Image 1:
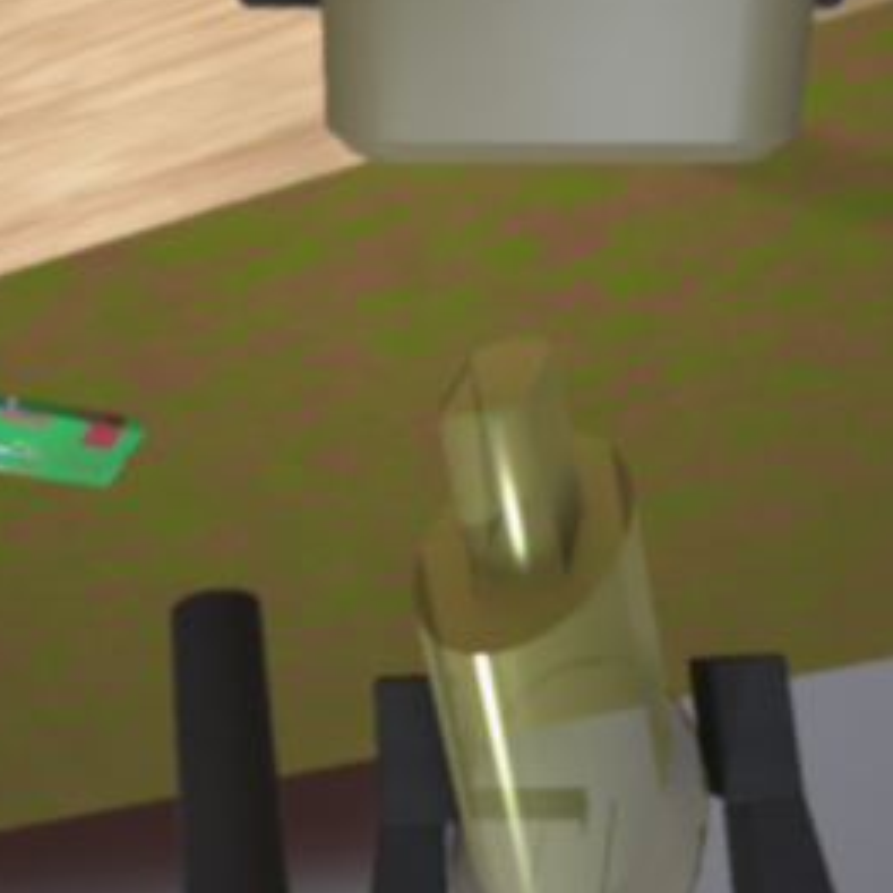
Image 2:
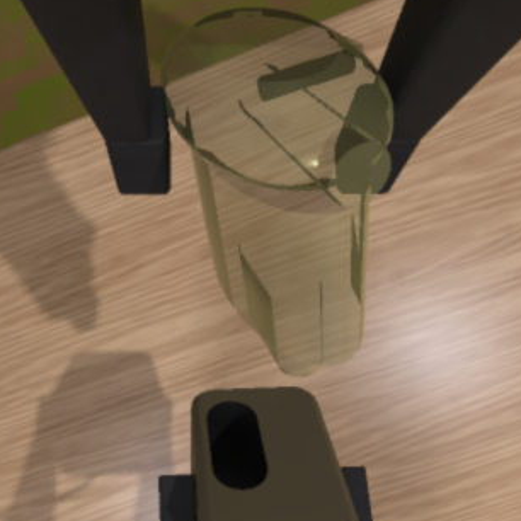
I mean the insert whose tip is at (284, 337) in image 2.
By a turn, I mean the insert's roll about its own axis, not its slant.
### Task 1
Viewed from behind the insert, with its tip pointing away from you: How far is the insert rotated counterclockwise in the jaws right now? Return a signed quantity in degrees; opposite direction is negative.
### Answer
17.9
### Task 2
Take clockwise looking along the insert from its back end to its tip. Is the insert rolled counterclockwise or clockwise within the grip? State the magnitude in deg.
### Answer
counterclockwise, 17.9°
